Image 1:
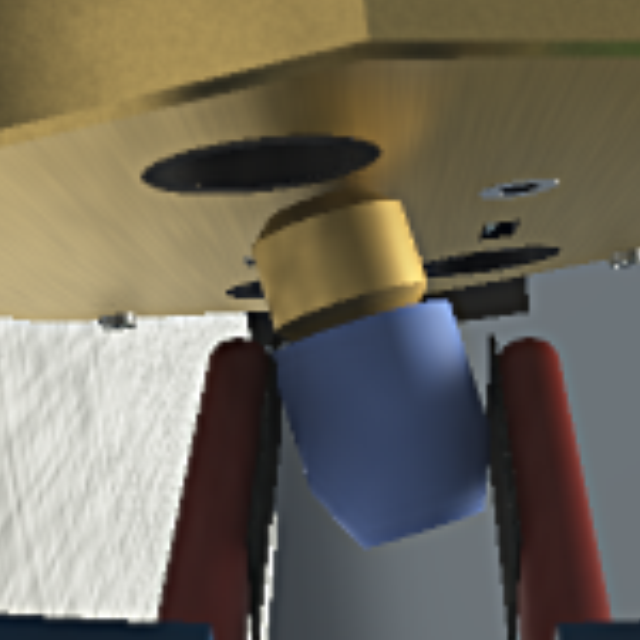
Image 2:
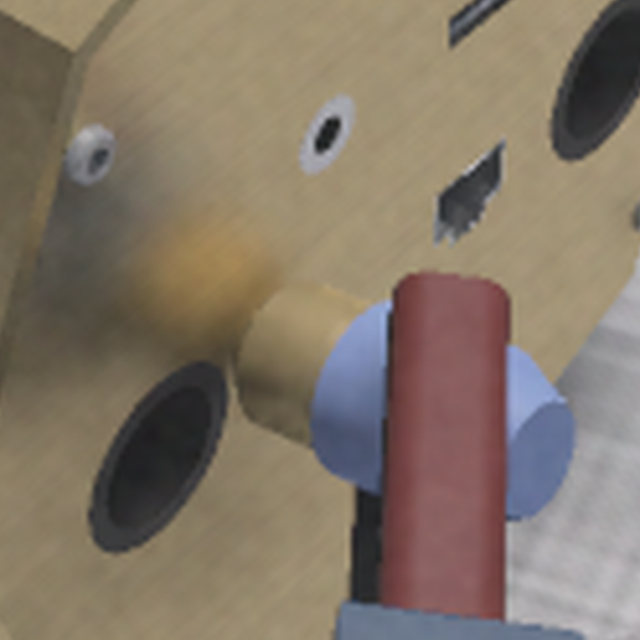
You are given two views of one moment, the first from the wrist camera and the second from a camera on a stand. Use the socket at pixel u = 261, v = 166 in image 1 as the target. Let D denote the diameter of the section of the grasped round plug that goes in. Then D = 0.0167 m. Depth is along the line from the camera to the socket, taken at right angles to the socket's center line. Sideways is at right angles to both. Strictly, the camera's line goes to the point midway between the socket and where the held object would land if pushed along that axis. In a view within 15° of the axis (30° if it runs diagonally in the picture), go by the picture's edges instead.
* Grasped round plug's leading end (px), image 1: (319, 206)
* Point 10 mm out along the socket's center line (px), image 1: (273, 269)
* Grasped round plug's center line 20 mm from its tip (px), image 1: (376, 385)
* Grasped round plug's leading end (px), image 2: (269, 346)
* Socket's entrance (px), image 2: (159, 458)
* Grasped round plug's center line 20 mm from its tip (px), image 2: (415, 408)
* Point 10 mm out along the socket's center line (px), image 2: (232, 503)
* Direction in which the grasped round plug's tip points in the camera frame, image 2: [-0.72, -0.27, 0.64]
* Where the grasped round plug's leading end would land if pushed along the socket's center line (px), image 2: (260, 340)
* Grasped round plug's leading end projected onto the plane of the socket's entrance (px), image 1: (318, 195)
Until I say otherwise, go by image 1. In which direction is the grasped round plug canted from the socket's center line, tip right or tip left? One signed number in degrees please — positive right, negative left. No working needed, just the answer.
-10
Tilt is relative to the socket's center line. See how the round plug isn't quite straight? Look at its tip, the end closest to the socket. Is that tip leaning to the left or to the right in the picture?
Left
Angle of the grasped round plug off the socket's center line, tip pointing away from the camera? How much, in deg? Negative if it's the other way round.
+1
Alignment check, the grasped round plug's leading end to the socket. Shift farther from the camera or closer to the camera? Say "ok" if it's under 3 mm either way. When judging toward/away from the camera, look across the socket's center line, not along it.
Closer
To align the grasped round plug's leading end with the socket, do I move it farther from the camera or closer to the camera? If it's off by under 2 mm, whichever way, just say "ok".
Closer
